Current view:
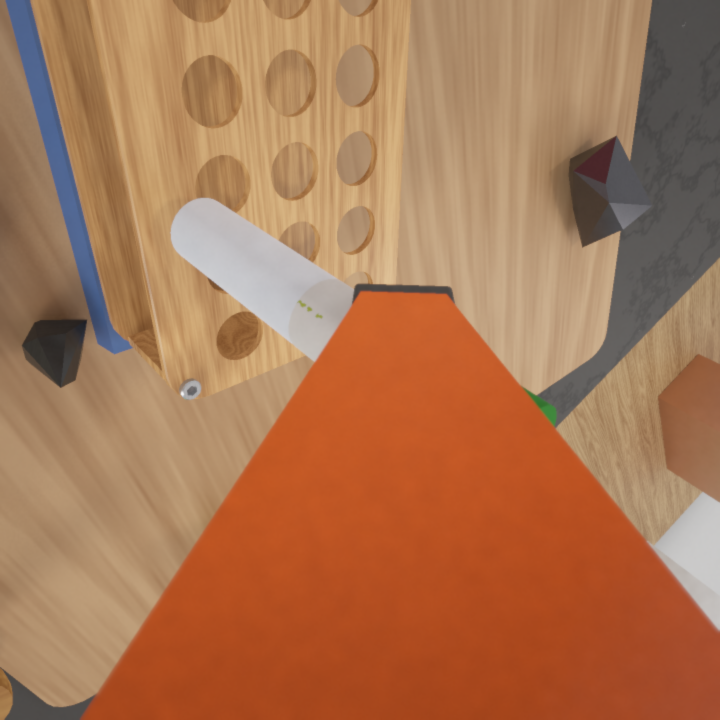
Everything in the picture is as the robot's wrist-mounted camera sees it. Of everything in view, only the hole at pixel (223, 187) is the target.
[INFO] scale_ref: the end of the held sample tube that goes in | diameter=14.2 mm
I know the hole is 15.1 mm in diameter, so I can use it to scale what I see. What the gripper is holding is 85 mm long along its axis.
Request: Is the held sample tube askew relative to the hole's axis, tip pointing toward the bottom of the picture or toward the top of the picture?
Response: up
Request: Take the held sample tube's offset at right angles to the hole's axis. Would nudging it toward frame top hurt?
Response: No
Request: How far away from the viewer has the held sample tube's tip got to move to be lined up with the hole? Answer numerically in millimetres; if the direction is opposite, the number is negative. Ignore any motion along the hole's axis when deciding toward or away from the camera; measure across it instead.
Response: 9
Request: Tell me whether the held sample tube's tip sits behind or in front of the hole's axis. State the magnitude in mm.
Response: in front, 9 mm
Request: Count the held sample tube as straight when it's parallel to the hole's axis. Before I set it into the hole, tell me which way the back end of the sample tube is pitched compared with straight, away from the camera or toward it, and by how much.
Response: Away from the camera by 5.1°
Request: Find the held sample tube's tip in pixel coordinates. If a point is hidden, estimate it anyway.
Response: (198, 228)
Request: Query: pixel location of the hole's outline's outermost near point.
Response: (198, 172)
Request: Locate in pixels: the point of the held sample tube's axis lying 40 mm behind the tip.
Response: (312, 310)
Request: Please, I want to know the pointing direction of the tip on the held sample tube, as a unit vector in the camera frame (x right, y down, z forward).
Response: [-0.67, -0.49, 0.56]
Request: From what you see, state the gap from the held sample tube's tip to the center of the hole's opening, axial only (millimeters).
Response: 14 mm
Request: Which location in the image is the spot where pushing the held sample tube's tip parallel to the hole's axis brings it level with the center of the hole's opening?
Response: (170, 211)
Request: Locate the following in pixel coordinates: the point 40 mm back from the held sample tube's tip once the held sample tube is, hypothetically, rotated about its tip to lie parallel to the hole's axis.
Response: (306, 293)
